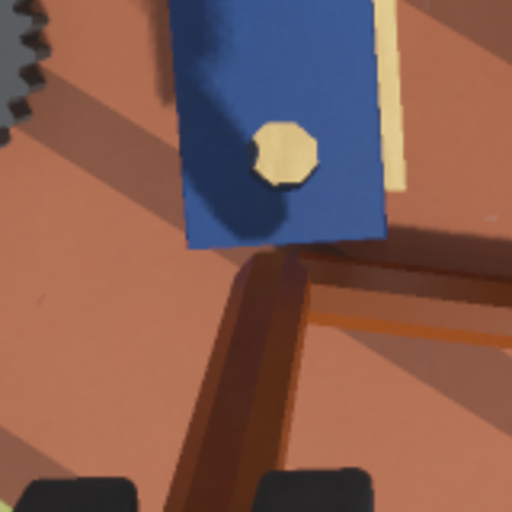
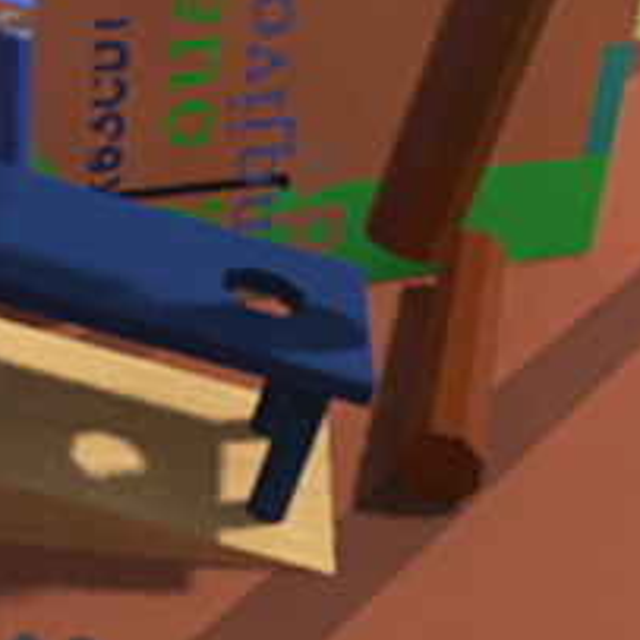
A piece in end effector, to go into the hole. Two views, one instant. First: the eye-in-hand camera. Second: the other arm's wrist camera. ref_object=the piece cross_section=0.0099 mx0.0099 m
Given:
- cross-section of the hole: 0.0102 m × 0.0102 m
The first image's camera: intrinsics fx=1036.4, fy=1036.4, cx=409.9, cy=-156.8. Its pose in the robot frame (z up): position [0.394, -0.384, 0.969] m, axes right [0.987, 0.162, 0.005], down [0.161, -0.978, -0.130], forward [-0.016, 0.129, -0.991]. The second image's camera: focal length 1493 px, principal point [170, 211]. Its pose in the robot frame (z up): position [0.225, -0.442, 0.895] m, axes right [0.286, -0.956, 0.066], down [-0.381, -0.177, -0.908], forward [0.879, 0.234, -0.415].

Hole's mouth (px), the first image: [281, 157]
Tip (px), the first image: [272, 286]
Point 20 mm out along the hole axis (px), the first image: [265, 218]
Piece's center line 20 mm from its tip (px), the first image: [253, 373]
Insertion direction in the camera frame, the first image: [-0.02, -0.08, 1.00]
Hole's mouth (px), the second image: [264, 290]
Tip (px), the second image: [405, 241]
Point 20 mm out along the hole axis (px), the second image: [317, 140]
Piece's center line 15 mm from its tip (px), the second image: [451, 125]
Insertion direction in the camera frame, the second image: [-0.27, 0.87, 0.41]
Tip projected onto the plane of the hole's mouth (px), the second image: [372, 324]
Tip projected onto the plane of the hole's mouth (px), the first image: [282, 246]
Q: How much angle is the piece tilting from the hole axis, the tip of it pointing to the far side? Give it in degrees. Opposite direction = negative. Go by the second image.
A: 0.0
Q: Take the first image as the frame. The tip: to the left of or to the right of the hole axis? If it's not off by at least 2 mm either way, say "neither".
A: Right
